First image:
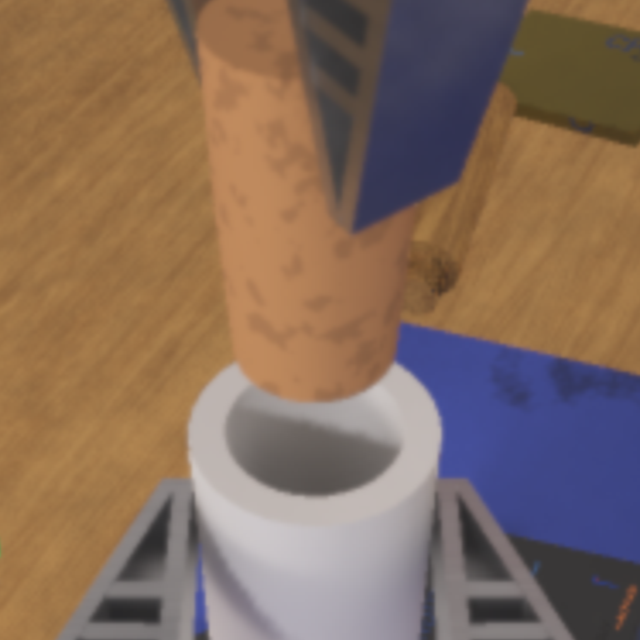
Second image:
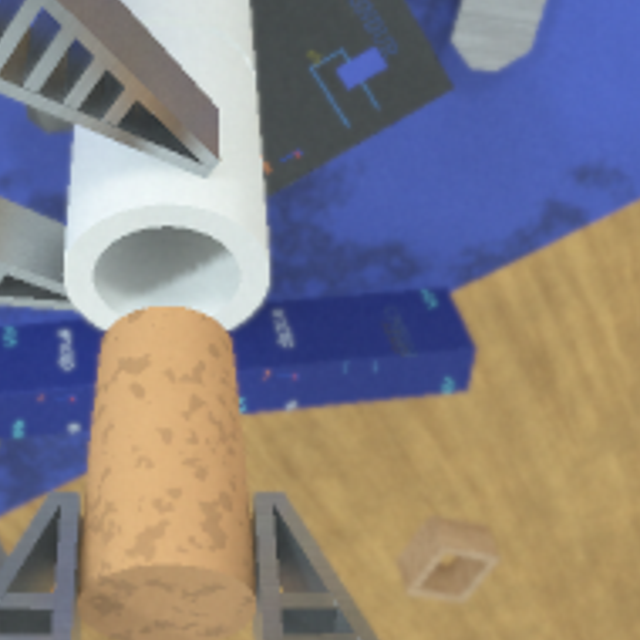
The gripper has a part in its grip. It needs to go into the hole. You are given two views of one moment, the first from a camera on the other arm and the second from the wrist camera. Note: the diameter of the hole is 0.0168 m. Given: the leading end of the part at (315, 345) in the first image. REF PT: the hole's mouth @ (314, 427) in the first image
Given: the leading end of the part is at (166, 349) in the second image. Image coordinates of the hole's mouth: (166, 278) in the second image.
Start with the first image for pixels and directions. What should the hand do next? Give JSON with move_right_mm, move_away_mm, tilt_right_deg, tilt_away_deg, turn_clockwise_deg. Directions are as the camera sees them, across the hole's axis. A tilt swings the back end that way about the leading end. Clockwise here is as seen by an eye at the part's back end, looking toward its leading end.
{"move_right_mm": 0.0, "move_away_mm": 0.0, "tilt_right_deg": 0, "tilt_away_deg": 0, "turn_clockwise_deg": 0}

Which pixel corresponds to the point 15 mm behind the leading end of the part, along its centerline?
(315, 205)

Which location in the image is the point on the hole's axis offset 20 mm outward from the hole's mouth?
(315, 257)

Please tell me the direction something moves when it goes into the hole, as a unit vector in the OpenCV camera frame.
[0.00, 0.71, 0.71]

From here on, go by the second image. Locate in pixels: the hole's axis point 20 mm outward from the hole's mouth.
(166, 421)

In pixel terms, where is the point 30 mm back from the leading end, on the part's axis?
(167, 595)

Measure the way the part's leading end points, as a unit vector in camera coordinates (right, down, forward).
[-0.01, -0.80, 0.59]

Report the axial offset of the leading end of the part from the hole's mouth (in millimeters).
10.3 mm

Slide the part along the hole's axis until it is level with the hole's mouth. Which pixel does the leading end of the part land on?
(166, 278)

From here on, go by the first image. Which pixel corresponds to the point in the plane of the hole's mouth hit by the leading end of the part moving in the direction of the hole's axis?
(314, 427)
